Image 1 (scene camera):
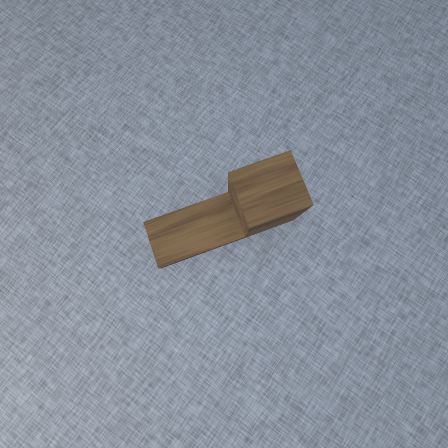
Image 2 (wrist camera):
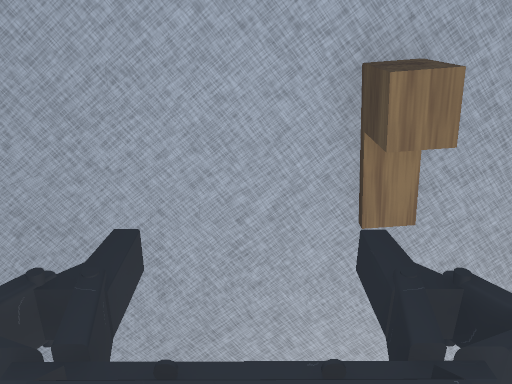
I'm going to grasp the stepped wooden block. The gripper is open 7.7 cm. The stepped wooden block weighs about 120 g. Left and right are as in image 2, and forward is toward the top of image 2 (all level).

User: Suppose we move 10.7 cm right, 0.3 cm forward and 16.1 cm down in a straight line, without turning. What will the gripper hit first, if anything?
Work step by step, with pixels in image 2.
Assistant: Path of the gripper's tip: (250, 250) to (398, 132)
Height above the table: 19.3 cm to 3.2 cm
After 15.3 cm, a finger hits the stepped wooden block at (457, 140).
Answer: The stepped wooden block
